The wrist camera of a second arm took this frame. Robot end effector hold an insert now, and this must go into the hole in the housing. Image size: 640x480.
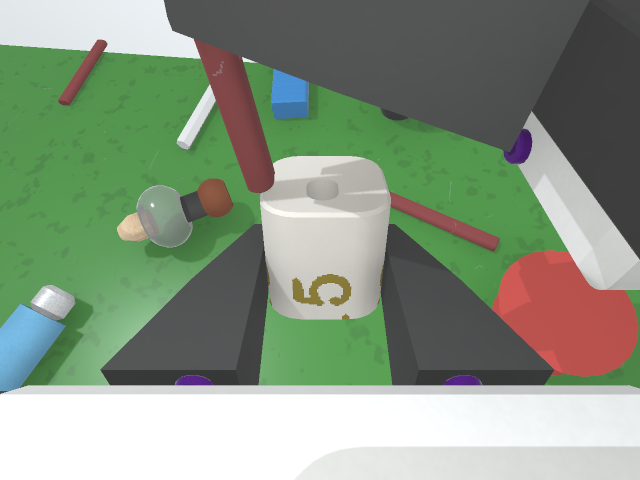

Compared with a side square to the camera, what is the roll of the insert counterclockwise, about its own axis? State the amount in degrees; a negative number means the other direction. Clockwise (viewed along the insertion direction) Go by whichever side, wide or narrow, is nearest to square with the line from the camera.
-14

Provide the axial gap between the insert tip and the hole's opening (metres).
0.003

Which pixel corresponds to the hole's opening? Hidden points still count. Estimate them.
(322, 189)

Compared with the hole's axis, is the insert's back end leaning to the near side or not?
yes

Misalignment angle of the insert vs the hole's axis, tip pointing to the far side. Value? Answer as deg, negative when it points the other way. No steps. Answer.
11

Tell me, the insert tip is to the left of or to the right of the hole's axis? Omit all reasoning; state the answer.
left

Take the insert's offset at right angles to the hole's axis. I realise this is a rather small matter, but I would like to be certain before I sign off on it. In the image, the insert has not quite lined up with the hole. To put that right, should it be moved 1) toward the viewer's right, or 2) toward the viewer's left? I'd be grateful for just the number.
1

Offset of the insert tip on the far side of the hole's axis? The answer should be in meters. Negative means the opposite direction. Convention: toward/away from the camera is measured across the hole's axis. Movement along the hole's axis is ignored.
-0.001

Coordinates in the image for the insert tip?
(261, 181)

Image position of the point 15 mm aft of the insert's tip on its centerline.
(239, 110)

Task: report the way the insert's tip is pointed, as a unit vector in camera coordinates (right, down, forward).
[0.15, 0.69, 0.71]

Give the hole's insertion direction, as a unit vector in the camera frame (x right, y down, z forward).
[0.00, 0.83, 0.56]

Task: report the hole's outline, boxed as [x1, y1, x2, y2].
[306, 178, 338, 200]

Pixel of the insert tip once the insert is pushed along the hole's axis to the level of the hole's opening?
(262, 192)

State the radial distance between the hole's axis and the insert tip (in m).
0.012
